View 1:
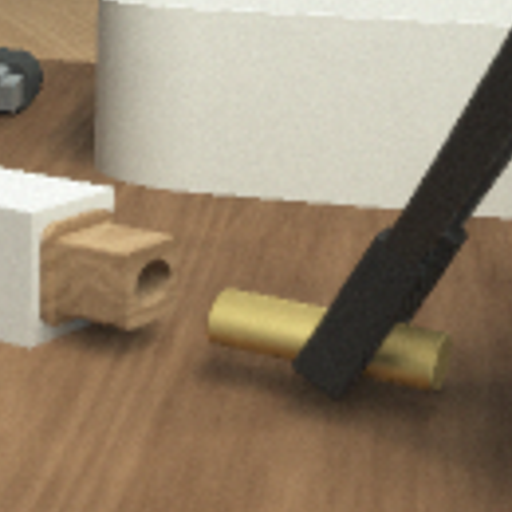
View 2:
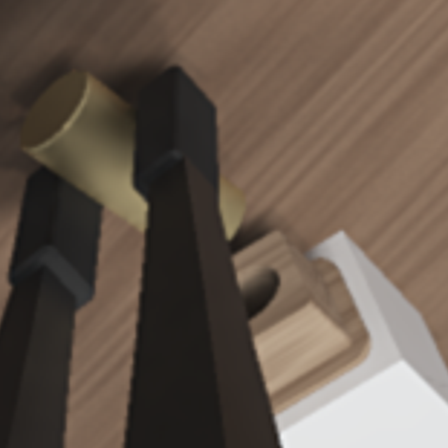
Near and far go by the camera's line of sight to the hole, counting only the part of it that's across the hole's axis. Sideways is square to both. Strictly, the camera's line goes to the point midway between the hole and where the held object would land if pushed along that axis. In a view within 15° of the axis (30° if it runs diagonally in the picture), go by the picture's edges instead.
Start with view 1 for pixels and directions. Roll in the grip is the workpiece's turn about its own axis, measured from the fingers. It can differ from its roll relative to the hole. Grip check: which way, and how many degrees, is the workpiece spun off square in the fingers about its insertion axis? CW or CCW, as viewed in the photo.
CCW 17°
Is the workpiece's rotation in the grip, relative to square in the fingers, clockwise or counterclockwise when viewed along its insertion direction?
Counterclockwise
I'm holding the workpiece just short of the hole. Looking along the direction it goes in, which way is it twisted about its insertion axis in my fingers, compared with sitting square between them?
Counterclockwise
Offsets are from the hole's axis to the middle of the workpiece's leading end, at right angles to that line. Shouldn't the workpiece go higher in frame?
Yes
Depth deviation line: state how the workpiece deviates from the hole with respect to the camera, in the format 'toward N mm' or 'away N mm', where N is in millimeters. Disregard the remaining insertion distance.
toward 2.7 mm
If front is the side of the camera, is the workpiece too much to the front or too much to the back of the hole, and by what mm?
Too much to the front, 2.7 mm.
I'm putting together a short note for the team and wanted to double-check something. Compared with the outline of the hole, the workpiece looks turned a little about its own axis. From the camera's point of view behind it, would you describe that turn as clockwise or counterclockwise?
Counterclockwise
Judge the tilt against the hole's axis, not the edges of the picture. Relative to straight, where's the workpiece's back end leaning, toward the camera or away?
It's leaning away from the camera.
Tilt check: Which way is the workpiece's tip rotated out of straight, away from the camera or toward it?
The tip is rotated 6° toward the camera.
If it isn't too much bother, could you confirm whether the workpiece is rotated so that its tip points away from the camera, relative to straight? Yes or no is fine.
No
